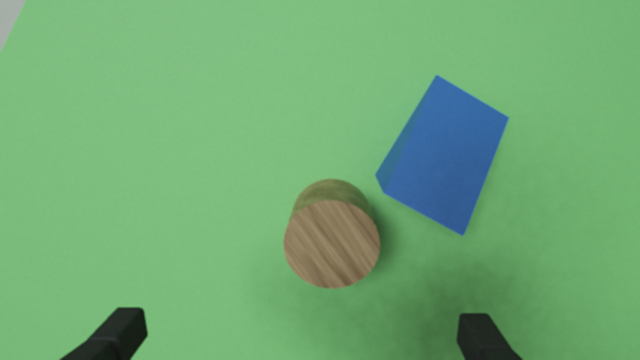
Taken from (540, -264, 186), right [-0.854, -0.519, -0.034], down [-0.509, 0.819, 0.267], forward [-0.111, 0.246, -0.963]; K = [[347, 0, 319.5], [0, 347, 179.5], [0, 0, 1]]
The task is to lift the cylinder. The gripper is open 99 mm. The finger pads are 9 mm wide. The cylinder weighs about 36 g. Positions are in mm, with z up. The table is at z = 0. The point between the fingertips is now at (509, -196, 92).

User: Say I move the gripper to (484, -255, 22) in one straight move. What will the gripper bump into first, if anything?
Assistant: Nothing
